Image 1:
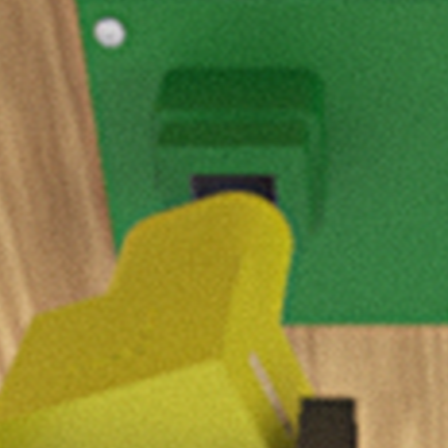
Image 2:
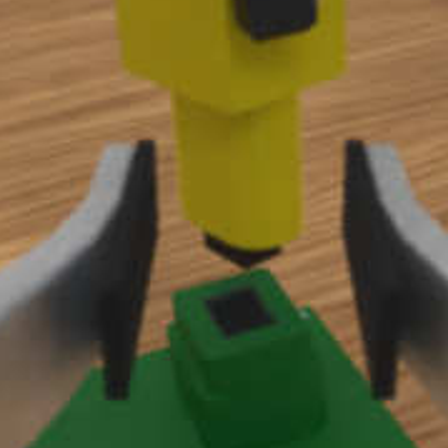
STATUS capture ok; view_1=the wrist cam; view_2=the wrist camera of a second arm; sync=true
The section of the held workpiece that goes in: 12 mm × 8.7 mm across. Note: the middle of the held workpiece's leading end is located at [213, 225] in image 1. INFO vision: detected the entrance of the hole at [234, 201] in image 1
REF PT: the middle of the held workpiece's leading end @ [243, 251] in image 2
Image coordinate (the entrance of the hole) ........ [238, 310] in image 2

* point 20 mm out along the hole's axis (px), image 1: [222, 274]
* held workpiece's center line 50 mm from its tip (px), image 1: [157, 431]
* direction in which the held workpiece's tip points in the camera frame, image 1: [0.03, -0.60, 0.80]
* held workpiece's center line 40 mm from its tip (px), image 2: [230, 43]
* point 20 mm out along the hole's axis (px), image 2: [227, 219]
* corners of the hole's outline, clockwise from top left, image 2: [204, 300], [250, 286], [274, 322], [225, 336]
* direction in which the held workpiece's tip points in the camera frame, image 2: [0.05, 0.88, 0.47]
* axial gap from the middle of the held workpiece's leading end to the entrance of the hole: 11.3 mm
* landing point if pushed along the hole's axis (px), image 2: [248, 301]
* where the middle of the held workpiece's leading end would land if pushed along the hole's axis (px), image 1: [220, 186]

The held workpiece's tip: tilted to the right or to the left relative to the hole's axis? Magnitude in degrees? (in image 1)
right, 3°

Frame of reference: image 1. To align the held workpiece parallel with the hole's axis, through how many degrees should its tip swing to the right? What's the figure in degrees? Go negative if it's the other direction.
-3

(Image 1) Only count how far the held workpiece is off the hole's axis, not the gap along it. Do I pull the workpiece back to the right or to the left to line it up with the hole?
right

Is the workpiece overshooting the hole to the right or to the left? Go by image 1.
left

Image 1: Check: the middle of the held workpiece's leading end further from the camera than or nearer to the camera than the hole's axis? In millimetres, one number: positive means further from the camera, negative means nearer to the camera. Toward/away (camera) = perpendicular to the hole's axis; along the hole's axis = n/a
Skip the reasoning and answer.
-2.3

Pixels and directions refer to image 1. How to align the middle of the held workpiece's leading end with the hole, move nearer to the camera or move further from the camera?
further

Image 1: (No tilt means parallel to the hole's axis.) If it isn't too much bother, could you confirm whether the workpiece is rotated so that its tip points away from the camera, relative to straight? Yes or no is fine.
Yes

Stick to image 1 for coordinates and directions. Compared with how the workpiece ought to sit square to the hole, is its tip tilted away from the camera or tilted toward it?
Away from the camera

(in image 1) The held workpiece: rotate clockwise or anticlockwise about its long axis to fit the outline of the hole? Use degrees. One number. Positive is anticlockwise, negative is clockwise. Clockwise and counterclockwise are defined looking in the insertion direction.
-20

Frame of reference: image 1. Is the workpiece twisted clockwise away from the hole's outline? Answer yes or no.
No
